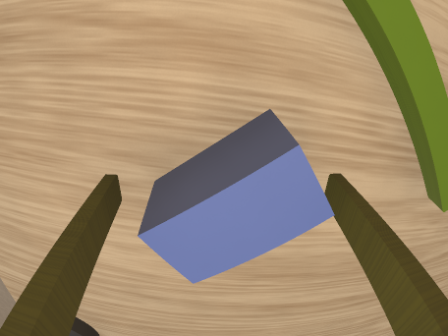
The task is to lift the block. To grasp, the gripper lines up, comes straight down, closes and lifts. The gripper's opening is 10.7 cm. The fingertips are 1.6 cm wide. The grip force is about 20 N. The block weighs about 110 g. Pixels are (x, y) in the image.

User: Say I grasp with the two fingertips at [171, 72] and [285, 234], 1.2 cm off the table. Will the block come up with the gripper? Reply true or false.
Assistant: true
